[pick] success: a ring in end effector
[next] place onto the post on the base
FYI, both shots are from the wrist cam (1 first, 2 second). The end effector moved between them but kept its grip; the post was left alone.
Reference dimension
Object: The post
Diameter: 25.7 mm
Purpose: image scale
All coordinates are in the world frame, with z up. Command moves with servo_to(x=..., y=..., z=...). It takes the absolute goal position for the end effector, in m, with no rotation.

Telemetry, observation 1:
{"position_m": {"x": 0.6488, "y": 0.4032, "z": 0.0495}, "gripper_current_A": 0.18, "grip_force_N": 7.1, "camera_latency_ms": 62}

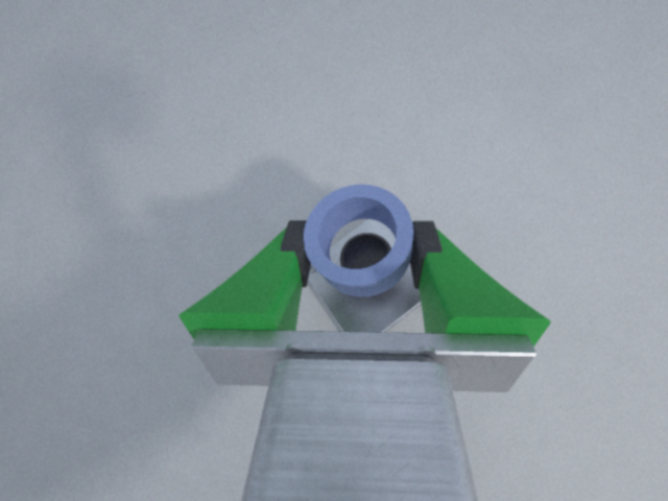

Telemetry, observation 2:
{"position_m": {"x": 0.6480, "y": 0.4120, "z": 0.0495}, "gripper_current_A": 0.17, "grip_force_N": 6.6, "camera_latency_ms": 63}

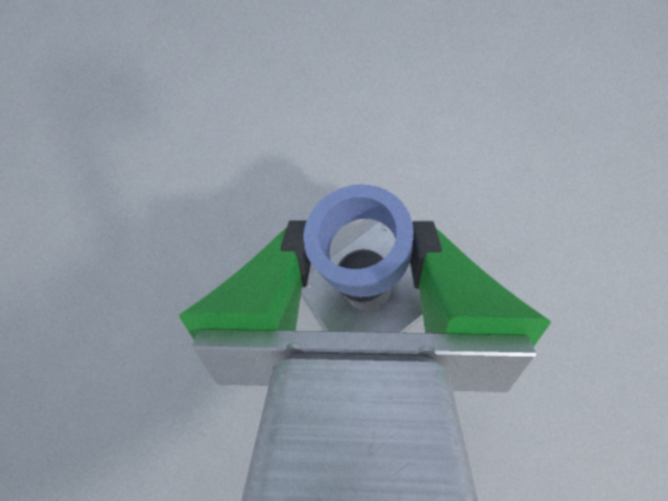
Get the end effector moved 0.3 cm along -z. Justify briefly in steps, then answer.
Now at {"x": 0.6480, "y": 0.4120, "z": 0.0495}
Move by {"x": 0.0000, "y": 0.0000, "z": -0.0030}
x: 0.6480 + 0.0000 = 0.6480
y: 0.4120 + 0.0000 = 0.4120
z: 0.0495 - 0.0030 = 0.0465
So: servo_to(x=0.6480, y=0.4120, z=0.0465)
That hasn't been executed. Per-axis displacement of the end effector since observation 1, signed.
{"x": -0.0008, "y": 0.0088, "z": 0.0000}
